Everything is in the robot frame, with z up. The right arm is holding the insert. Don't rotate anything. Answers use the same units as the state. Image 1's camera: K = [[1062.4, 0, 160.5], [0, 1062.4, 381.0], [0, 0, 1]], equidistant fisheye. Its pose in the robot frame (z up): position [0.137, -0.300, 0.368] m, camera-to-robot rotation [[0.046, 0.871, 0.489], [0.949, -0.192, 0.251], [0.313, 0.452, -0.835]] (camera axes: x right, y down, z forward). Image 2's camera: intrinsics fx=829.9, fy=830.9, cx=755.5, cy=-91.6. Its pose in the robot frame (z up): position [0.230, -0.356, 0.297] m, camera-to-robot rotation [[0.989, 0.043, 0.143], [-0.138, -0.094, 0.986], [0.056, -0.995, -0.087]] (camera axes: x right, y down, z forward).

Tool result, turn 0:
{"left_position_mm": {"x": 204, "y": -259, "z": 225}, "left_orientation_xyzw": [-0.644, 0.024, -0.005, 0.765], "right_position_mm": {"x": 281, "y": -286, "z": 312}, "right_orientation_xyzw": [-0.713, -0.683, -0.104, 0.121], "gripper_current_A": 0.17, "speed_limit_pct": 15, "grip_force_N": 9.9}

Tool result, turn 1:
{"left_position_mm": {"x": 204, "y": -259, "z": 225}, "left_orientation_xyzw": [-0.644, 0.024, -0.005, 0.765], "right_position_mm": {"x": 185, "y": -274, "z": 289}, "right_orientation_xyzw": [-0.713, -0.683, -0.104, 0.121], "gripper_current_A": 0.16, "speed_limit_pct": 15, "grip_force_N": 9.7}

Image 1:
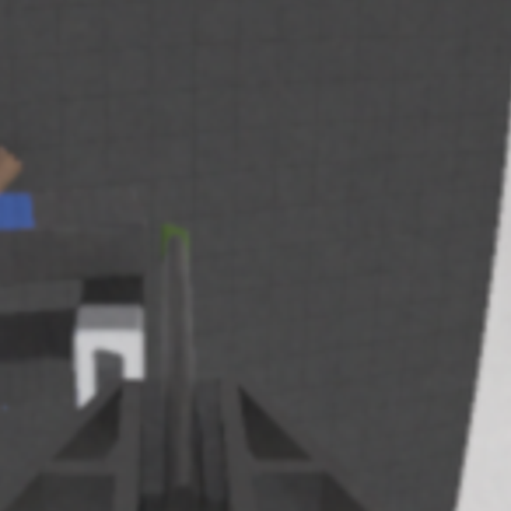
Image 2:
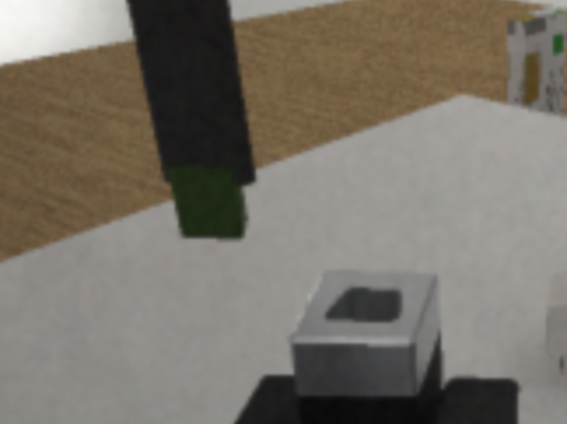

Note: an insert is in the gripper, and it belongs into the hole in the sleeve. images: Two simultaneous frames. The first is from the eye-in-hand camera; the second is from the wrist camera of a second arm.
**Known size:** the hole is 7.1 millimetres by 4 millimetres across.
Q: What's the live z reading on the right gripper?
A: 289
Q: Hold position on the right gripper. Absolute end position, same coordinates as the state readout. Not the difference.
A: {"x": 185, "y": -274, "z": 289}
